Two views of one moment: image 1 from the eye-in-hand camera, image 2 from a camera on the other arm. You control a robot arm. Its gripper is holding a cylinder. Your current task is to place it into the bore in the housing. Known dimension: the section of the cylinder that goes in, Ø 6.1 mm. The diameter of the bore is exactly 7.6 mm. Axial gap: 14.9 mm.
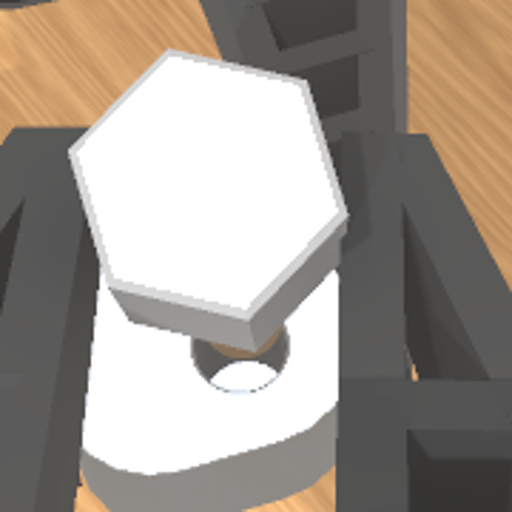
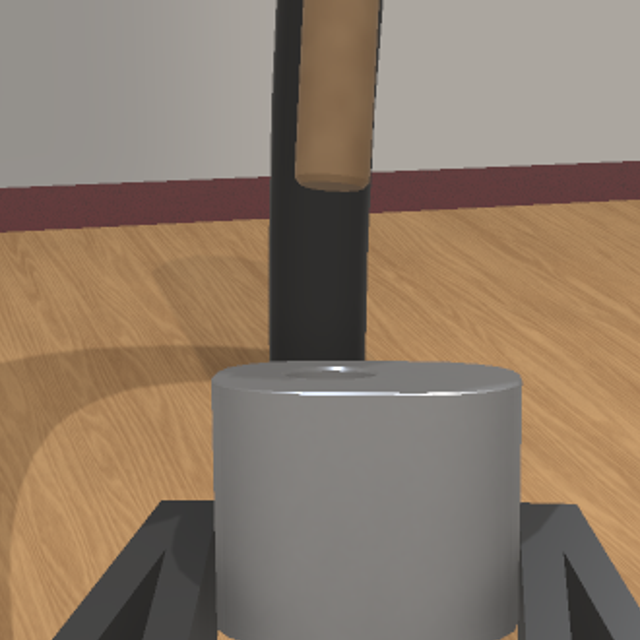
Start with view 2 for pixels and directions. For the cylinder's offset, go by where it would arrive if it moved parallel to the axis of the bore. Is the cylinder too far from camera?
Yes

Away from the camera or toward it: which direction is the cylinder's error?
Away from the camera.

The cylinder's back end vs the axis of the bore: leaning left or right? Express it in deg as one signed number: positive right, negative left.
+3

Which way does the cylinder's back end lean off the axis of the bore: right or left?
Right

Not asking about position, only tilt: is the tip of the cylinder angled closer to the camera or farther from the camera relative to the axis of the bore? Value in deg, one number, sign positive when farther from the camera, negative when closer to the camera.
-10

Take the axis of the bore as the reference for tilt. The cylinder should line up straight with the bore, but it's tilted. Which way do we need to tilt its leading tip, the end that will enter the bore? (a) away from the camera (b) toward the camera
a

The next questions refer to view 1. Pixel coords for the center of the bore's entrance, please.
[240, 345]

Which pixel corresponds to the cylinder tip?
[242, 318]

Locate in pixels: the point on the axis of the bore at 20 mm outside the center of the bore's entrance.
[231, 268]

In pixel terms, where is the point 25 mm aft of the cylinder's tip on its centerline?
[230, 272]

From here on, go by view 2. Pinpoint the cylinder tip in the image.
[331, 186]

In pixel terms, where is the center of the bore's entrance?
[330, 372]

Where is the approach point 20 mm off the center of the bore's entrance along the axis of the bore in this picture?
[328, 122]

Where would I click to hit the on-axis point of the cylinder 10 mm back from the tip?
[338, 62]

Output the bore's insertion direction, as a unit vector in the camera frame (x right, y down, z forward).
[-0.01, 0.98, 0.22]

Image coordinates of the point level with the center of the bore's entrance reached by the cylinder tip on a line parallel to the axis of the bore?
[333, 369]

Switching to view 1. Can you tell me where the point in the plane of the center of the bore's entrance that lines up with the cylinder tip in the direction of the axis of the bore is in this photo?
[248, 373]
